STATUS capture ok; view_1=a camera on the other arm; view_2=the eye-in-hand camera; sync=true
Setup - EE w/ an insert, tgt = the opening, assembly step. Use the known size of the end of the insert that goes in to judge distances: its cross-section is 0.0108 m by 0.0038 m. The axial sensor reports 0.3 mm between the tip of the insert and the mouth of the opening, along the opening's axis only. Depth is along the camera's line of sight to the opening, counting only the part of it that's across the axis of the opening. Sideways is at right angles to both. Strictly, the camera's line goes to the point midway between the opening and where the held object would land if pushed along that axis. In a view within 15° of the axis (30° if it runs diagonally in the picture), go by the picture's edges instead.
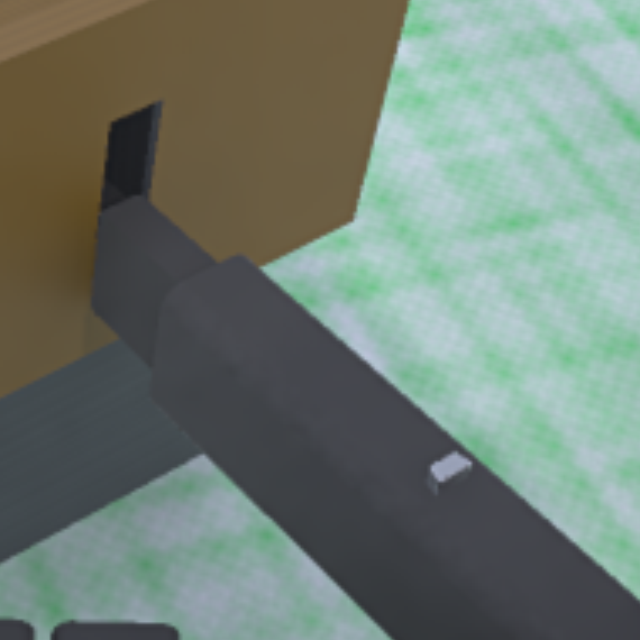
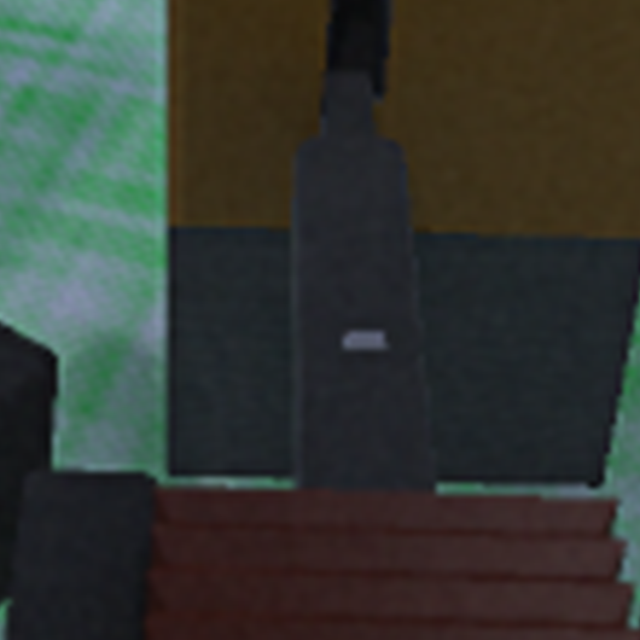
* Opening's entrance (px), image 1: (128, 170)
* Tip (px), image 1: (113, 251)
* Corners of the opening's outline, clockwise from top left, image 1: (113, 124), (158, 105), (143, 213), (100, 233)
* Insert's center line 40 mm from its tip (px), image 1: (491, 603)
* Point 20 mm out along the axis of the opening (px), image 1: (306, 333)
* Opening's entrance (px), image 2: (357, 42)
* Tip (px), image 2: (342, 123)
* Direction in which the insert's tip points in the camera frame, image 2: [0.02, -0.57, 0.82]
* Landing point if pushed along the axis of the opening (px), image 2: (342, 121)
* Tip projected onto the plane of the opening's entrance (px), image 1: (111, 249)
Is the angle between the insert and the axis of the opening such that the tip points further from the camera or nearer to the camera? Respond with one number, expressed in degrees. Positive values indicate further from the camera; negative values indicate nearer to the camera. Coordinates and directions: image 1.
1
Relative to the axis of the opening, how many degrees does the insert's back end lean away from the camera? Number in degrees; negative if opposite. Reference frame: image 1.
-1
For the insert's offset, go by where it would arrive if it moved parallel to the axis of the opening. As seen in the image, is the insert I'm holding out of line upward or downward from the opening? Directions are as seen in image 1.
downward
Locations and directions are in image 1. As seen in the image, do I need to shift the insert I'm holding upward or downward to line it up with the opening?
upward
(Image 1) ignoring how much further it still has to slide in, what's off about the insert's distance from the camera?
it's too far
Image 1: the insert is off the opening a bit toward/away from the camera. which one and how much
away, 6.0 mm
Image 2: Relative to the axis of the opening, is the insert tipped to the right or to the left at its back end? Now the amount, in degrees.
0 degrees
